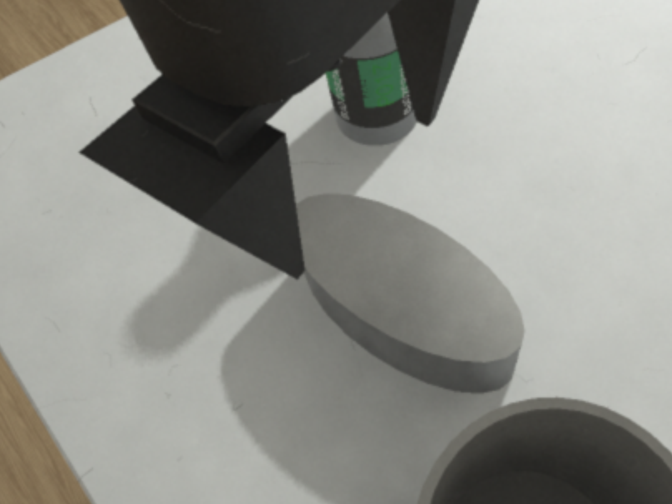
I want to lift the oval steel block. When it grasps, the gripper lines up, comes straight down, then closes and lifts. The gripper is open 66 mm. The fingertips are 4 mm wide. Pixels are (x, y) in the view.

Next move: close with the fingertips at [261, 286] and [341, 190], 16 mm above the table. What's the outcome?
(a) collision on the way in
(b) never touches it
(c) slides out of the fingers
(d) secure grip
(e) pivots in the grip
c
